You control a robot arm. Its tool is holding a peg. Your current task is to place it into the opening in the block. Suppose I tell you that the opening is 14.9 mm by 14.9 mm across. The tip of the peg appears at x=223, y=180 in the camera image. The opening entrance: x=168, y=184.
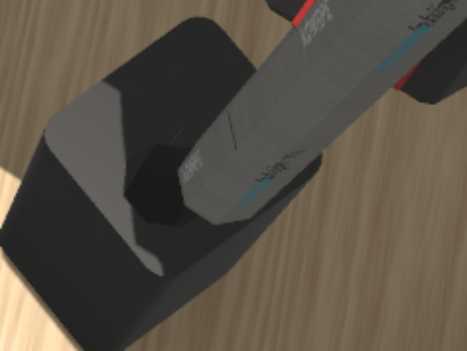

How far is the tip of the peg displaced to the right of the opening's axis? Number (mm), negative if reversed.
4.0

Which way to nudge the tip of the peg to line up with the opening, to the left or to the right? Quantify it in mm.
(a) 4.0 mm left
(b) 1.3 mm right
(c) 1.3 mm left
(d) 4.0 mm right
a

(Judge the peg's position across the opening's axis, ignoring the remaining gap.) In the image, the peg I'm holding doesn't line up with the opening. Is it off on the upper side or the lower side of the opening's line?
lower

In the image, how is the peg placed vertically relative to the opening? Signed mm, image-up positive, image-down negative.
-7.0 mm

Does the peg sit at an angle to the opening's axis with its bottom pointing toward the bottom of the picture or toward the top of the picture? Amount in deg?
Up, 5 degrees

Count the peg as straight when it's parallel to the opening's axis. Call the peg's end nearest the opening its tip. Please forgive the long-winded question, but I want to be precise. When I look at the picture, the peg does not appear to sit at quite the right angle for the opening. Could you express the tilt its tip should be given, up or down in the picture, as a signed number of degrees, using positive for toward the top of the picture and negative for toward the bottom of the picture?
-5°

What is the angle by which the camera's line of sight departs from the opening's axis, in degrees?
27 degrees

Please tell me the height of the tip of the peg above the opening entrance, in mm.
18.4 mm

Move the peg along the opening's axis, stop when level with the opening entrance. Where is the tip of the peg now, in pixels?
x=192, y=221

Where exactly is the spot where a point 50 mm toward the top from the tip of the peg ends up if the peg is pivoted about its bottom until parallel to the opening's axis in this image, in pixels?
x=334, y=31
